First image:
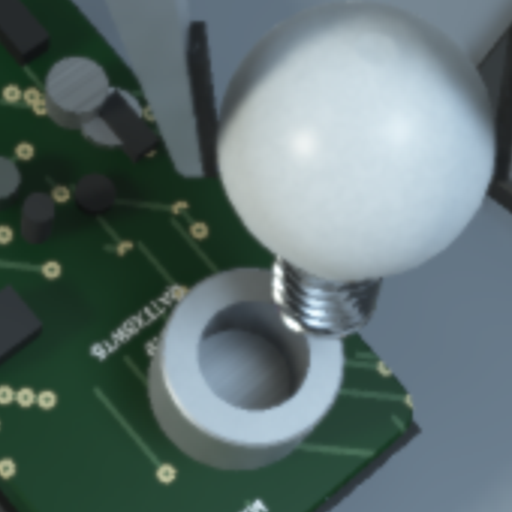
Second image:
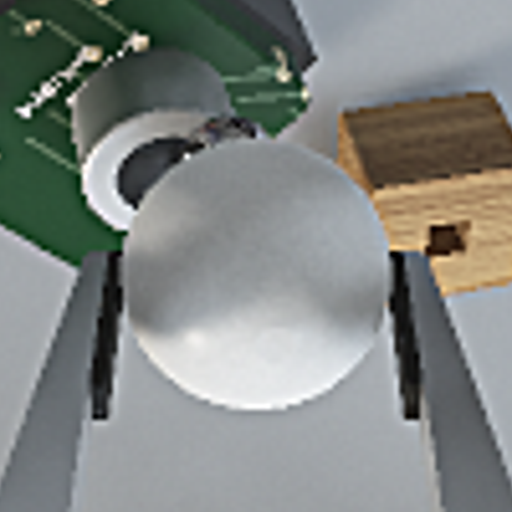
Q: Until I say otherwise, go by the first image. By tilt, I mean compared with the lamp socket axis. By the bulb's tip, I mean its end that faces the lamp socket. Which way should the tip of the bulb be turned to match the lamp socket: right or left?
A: Left

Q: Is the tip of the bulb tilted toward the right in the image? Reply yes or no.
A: yes

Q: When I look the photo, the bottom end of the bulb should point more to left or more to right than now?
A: left

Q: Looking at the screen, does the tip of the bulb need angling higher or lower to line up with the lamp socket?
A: Higher

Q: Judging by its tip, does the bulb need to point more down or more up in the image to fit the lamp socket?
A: up

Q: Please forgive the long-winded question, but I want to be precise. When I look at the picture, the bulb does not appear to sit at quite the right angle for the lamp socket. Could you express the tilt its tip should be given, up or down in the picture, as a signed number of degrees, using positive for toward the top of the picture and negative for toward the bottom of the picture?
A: +16°

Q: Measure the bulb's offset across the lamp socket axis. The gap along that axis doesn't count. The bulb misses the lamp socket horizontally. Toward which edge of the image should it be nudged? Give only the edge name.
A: left

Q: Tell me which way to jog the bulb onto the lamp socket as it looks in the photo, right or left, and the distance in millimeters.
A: Left, 6.7 millimeters

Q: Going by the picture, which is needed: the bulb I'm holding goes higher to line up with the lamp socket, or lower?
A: lower
